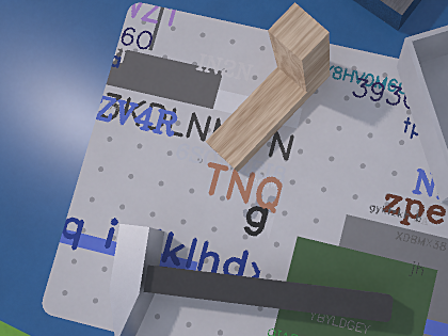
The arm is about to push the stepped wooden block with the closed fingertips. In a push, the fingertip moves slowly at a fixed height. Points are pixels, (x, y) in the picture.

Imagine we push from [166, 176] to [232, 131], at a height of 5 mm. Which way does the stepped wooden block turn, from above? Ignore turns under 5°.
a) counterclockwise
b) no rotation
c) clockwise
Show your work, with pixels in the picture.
In the picture, it goes mostly right.
The center of mass is at [284, 80]. Projected to the push's height, it's at [286, 89].
The push's line passes through the center of mass.
Pushing right, through the center of mass, slides it with almost no turn.
Answer: b
